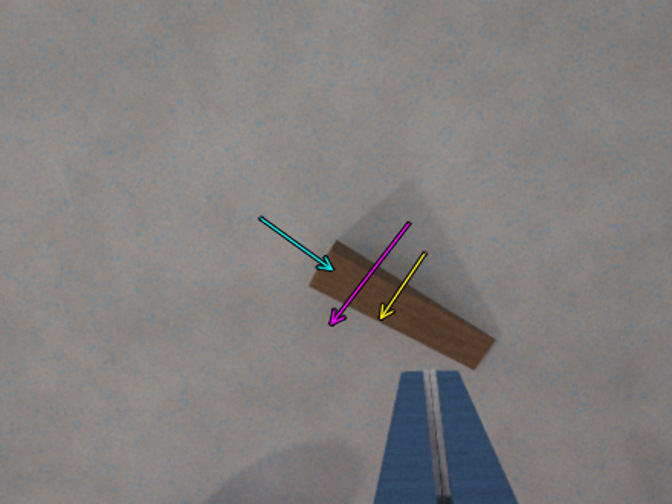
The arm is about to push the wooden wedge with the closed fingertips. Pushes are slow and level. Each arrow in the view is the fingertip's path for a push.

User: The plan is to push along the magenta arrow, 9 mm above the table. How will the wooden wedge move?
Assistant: It slides, and turns counterclockwise by about 45° (seen from above).
